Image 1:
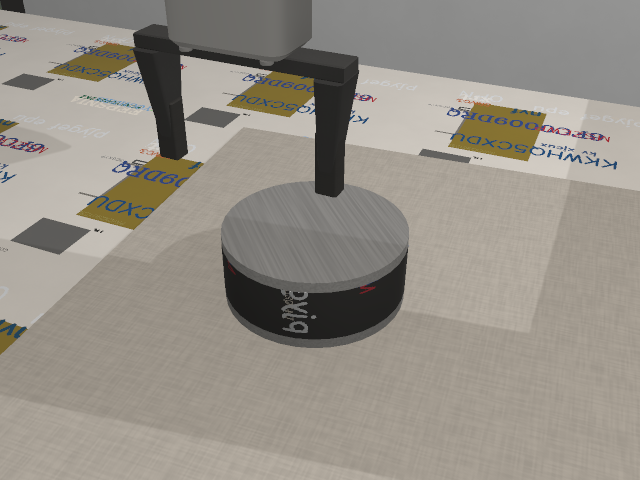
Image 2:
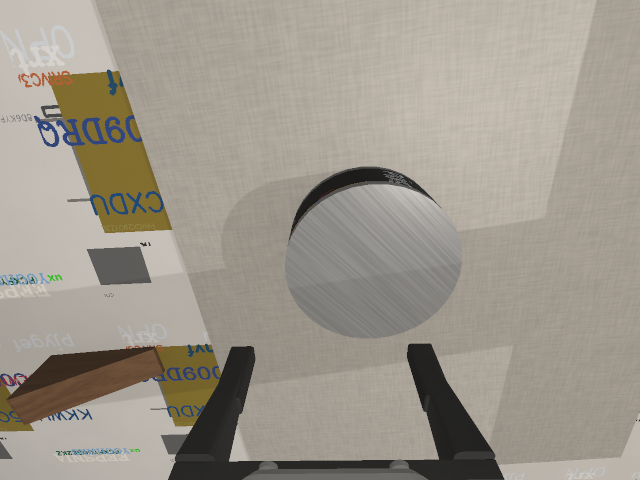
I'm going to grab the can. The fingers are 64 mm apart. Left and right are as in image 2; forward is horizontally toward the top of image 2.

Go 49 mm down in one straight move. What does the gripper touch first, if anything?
The can
